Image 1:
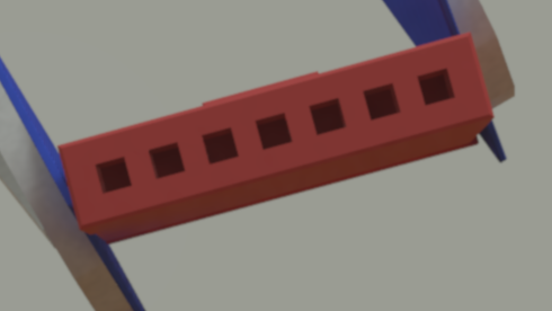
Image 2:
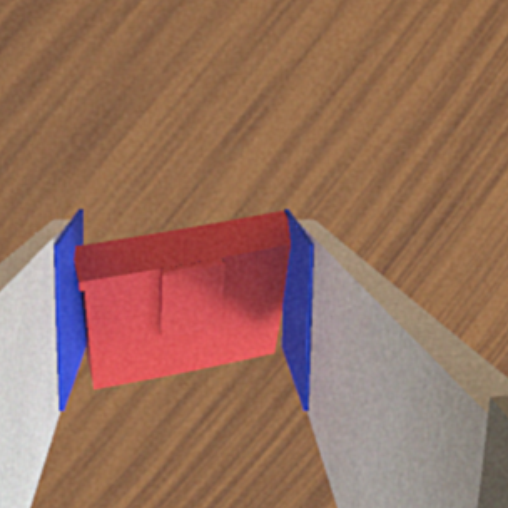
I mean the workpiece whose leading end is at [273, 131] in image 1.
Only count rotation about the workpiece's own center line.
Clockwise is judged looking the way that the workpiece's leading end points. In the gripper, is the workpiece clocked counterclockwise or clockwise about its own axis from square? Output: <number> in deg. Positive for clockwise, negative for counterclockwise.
-15
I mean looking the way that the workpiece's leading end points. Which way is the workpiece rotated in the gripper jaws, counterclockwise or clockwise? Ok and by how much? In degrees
Counterclockwise, 15 deg
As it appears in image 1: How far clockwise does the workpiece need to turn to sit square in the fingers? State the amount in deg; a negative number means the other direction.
-15
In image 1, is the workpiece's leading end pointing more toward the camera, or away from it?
Toward
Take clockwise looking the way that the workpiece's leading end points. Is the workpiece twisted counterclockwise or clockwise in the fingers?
Counterclockwise
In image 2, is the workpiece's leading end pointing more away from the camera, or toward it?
Away
